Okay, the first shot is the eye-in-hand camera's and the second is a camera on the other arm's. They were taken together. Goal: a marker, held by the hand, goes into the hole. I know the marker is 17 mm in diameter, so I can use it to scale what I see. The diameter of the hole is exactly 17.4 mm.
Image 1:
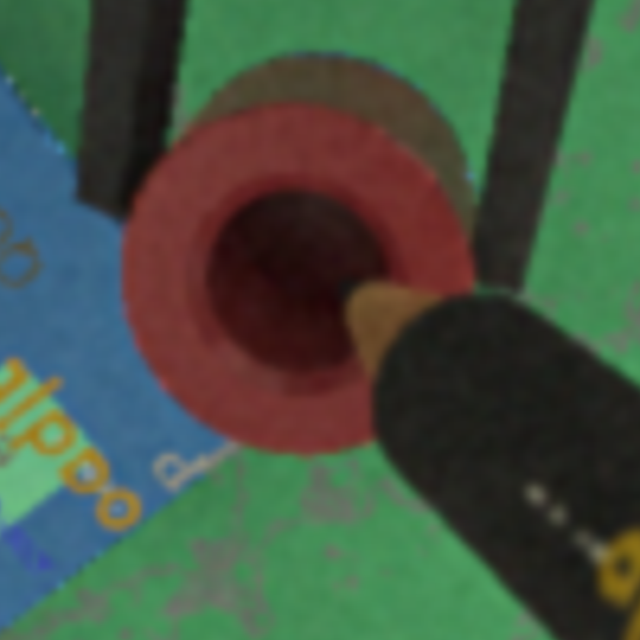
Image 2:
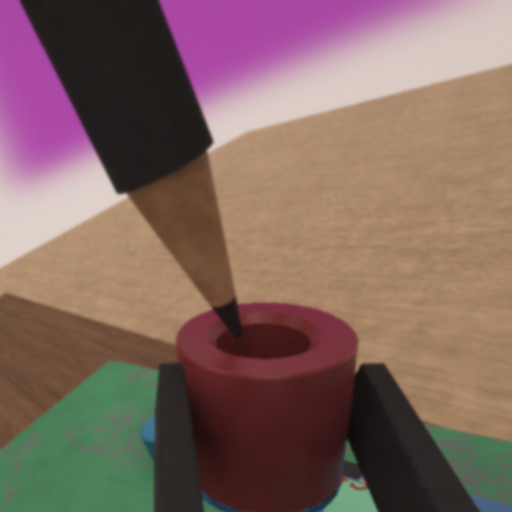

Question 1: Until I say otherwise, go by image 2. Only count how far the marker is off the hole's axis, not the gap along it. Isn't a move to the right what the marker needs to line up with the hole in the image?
Yes
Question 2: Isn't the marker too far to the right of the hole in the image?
No
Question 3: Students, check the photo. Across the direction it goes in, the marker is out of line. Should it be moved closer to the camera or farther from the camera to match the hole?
Farther
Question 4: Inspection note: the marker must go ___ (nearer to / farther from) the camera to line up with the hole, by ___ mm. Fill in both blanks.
Farther from, 2.0 mm
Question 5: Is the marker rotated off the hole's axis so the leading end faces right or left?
right
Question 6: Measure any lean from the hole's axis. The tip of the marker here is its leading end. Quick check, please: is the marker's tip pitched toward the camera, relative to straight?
No
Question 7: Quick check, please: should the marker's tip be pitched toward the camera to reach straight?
Yes
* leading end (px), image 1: (346, 287)
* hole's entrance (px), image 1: (296, 287)
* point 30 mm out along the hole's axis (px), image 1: (262, 381)
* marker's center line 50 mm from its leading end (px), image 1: (547, 463)
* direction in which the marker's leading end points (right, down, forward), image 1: [-0.35, -0.47, 0.81]
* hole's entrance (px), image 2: (262, 333)
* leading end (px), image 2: (238, 335)
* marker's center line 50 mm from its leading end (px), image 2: (116, 62)
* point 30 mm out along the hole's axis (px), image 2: (266, 166)
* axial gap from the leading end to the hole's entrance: 0.5 mm
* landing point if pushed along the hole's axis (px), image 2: (238, 337)
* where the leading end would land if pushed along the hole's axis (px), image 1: (347, 286)
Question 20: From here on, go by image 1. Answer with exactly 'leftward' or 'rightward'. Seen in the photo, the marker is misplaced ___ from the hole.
rightward
